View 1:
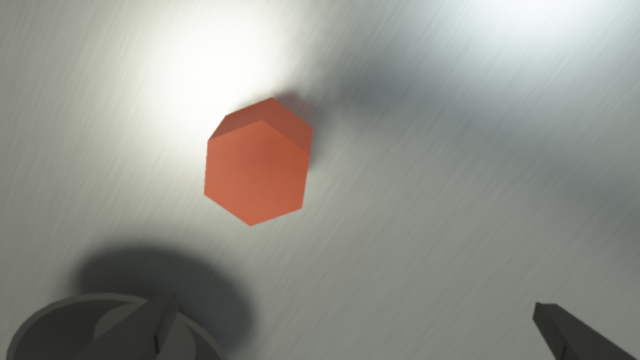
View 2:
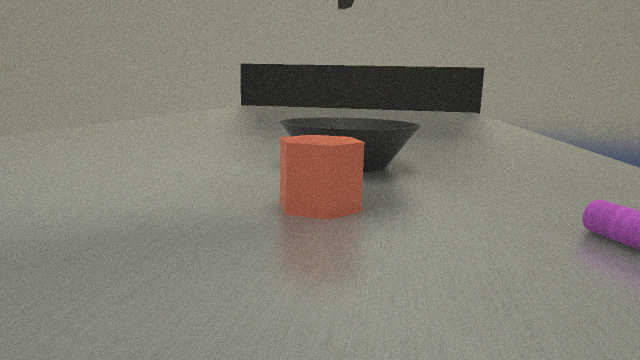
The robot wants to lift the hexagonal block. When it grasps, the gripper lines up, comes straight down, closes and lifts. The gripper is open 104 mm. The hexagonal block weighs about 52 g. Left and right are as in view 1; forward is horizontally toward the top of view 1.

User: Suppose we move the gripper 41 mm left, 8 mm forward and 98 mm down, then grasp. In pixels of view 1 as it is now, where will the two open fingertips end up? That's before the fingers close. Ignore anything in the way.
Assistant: (146, 160) and (370, 165)

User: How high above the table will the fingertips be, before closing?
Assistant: 11 mm

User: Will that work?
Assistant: Yes
